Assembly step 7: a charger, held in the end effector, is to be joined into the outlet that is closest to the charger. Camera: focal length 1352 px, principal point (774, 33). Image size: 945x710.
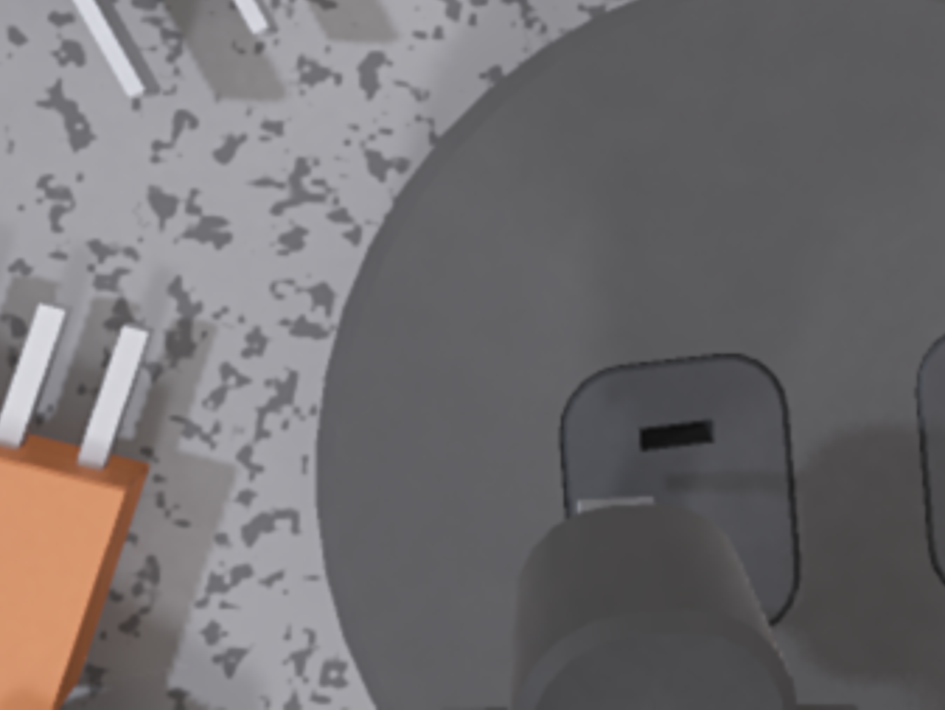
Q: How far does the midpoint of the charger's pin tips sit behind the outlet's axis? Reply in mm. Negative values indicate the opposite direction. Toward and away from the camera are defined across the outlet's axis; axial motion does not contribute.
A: 1.9
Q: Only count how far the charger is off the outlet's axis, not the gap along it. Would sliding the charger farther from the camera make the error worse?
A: Yes
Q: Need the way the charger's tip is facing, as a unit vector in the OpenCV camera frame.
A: [-0.18, 0.03, 0.98]
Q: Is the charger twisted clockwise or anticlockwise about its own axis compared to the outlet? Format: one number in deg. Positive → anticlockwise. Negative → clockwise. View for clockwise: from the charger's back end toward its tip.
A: -5
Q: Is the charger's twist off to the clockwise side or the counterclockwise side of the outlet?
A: clockwise
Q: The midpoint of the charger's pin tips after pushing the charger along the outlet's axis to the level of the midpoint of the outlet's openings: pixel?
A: (609, 548)
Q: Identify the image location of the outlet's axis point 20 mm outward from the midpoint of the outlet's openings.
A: (709, 580)
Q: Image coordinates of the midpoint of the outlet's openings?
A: (681, 503)
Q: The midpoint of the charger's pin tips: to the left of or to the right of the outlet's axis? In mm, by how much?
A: 7.5 mm left
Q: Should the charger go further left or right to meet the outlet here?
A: right
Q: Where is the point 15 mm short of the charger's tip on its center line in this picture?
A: (627, 650)
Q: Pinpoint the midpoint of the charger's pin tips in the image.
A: (615, 579)
